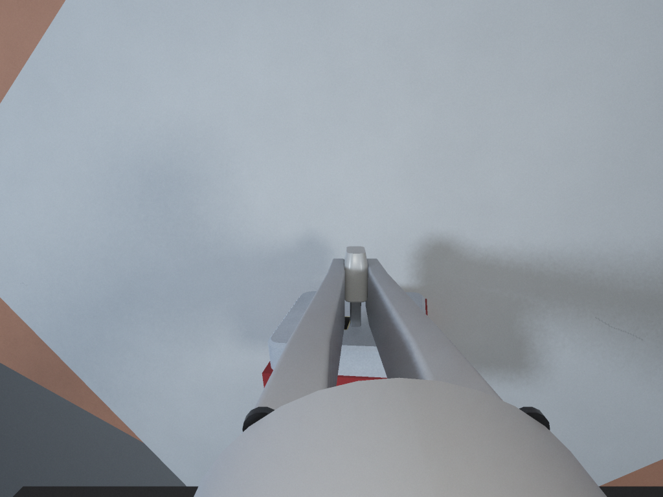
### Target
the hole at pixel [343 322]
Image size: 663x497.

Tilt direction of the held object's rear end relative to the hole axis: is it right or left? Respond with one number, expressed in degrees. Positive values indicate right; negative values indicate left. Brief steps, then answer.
Tip at (355,321)
30 mm back along its center line: (355,256)
If it were straight, that would be at (351,257)
The difference has a component of 4.8 px right
At about 2.31 px/mm, that's 4.8 / 2.31 = 2.1 mm
Its rear end leans asin(2.1 / 30) = 4° that way, so its tip points left
Answer: 4
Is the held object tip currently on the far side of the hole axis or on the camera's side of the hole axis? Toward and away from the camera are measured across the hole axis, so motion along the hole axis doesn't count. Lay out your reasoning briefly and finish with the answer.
Tip at (355,321), hole at (343,322)
Gap along the axis ≈ 1.6 mm
Pushed straight in, it lands at (355,324)
Its miss has a component of 2.2 px towards the camera
Scale that way ≈ 1.0 px/mm
Offset = 2.2 / 1.0 = 2.2 mm
Answer: camera's side
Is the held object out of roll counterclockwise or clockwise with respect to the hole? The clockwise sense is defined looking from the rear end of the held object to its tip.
counterclockwise
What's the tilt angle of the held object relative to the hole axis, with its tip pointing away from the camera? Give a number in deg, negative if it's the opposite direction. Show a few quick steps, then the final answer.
If it were straight, the held object would be seen about 64° from end-on
It's seen about 67° from end-on
Its rear end leans 67 - 64 = 3° away from the camera, so its tip points towards the camera
Answer: -3
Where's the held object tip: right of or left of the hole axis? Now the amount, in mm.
right, 5.2 mm
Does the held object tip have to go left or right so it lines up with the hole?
left
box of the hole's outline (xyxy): [336, 316, 351, 329]
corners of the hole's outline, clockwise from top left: (341,316), (351,317), (346,329), (336,329)
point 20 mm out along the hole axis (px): (340,281)
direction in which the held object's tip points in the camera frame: [0.00, 0.98, 0.21]
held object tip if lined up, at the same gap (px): (343,319)
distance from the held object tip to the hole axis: 5.7 mm
